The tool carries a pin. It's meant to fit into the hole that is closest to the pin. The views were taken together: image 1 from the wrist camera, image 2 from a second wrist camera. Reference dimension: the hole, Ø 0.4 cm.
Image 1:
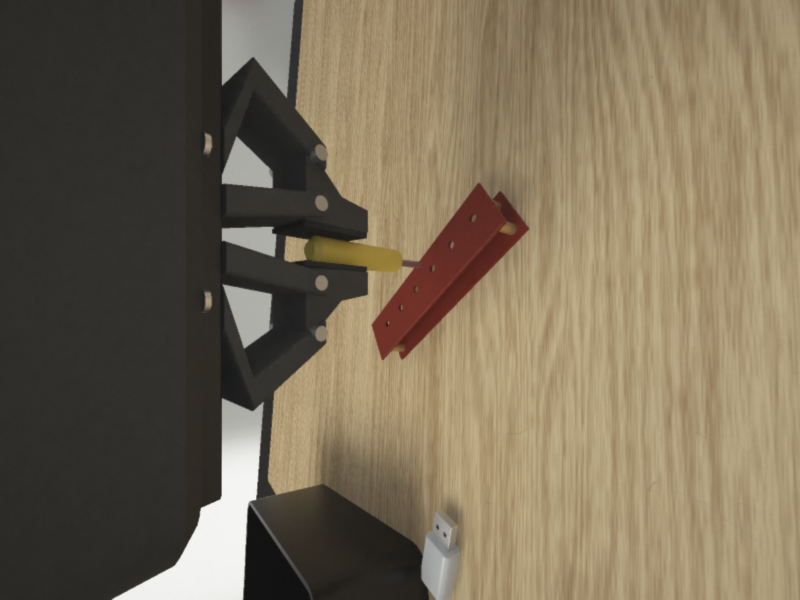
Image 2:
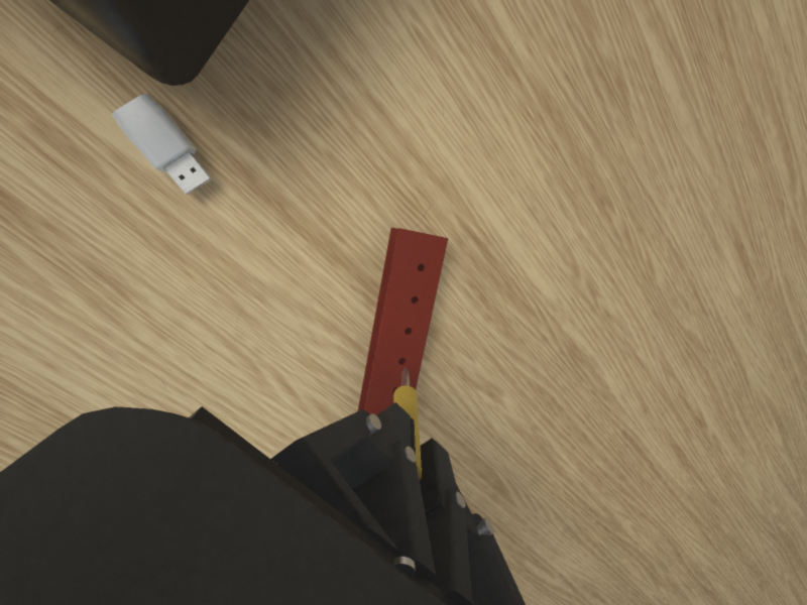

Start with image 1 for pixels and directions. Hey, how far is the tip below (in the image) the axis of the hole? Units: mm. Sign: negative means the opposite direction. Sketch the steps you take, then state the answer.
Tip at [423, 265], hole at [432, 268]
Gap along the axis ≈ 6.1 mm
Pushed straight in, it lands at [433, 267]
Its miss has a component of 1.1 px toward the top of the picture
Scale that way ≈ 2.02 px/mm
Offset = 1.1 / 2.02 = 0.5 mm
So: -0.5

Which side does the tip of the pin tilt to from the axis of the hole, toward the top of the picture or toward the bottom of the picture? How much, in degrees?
Up, 1°

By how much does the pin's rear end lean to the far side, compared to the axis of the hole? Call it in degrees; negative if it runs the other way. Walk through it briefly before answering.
If it were straight, the pin would be seen about 53° from end-on
It's seen about 36° from end-on
Its rear end leans 53 - 36 = 17° to the near side, so its tip points to the far side
So: -17
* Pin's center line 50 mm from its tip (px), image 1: [345, 254]
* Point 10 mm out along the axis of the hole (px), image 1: [416, 265]
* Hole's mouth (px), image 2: [402, 361]
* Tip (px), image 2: [405, 367]
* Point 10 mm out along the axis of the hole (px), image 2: [407, 369]
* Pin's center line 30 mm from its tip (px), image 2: [405, 406]
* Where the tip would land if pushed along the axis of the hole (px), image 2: [401, 362]

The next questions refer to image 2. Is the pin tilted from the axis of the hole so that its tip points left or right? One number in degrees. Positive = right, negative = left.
16

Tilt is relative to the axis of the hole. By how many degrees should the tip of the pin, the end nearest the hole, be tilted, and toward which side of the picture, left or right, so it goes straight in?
16° to the left
